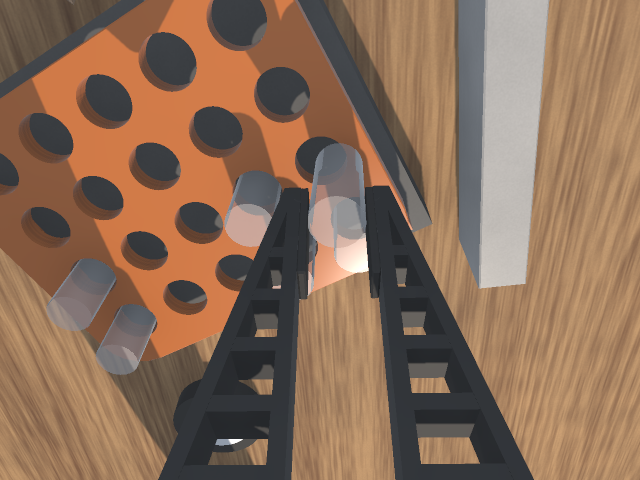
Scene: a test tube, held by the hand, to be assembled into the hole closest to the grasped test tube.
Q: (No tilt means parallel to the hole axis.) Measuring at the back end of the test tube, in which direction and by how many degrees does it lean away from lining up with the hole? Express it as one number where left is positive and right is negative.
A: +2°
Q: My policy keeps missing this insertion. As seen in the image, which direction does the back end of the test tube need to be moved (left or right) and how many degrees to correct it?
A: Right, 2 degrees
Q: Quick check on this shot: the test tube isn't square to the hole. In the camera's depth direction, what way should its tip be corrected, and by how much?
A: Toward the camera, 2°
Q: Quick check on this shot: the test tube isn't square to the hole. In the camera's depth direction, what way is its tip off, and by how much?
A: Away from the camera, 2°
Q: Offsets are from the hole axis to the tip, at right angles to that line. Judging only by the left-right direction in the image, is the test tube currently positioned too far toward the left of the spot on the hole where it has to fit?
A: No
